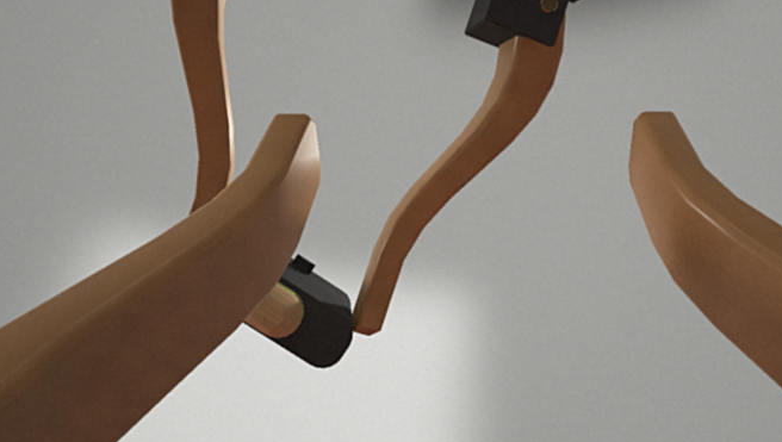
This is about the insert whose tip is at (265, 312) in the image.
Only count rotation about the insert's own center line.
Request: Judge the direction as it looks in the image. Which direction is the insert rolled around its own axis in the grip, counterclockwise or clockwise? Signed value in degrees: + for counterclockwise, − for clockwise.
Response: -16
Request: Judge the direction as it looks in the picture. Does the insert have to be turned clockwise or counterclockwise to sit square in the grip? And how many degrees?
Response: 16 degrees counterclockwise
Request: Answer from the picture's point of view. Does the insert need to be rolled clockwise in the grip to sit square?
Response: No
